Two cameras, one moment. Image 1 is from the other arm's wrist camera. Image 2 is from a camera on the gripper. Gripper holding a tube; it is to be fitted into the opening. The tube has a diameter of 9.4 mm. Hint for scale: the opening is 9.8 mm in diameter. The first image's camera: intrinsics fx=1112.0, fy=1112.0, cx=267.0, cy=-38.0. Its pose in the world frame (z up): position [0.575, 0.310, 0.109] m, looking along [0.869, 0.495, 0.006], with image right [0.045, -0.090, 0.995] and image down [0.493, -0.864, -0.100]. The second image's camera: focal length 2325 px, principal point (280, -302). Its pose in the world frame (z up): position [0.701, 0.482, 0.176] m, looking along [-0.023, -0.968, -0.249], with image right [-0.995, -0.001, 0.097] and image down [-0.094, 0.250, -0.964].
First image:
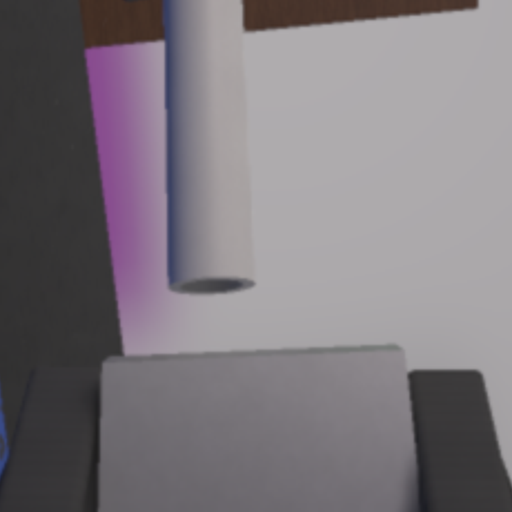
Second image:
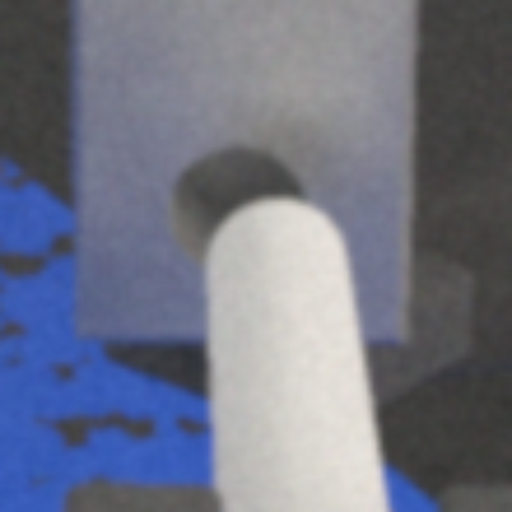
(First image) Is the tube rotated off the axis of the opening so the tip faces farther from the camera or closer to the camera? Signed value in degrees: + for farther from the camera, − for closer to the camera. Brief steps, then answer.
Tip at (211, 286)
30 mm back along its center line: (203, 28)
If it were straight, that would be at (206, 33)
The difference has a component of 4.9 px closer to the camera
At about 3.72 px/mm, that's 4.9 / 3.72 = 1.3 mm
Its rear end leans asin(1.3 / 30) = 2° that way, so its tip points farther from the camera
Answer: +2
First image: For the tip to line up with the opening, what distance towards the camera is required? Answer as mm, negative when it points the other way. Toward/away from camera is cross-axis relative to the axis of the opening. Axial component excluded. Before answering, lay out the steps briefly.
The first image: tip at (211, 286), opening at (213, 373)
The second image: tip at (276, 264), opening at (237, 211)
Let g be the gap along the axis, d the offset away from the first image's camera, and s the offset to the right in the first image
s ≈ 0.0 mm
In the first image it looks 8.7 mm out along the axis: 0.99 g - 0.17 d = 8.7
In the second image it looks 2.8 mm across the axis (right is positive): -1.0 d - 0.02 s = 2.8
Solving: g = 8.3 mm, d = -2.8 mm
Answer: -2.8
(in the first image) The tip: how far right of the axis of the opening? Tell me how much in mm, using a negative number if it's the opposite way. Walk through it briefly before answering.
Tip at (211, 286), opening at (213, 373)
Gap along the axis ≈ 8.4 mm
Pushed straight in, it lands at (213, 368)
Its miss has a component of 0.2 px right
Scale that way ≈ 9.64 px/mm
Offset = 0.2 / 9.64 = 0.0 mm
Answer: 0.0
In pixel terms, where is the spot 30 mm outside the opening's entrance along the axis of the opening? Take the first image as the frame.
(207, 107)
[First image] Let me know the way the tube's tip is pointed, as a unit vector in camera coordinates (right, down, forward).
[0.05, 0.89, -0.46]
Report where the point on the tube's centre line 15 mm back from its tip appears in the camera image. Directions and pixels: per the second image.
(287, 376)
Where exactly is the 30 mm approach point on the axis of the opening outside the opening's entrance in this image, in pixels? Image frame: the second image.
(230, 430)
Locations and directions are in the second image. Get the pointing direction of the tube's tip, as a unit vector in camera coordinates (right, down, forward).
[-0.05, -0.22, 0.97]
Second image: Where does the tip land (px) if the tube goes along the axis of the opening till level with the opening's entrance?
(276, 211)
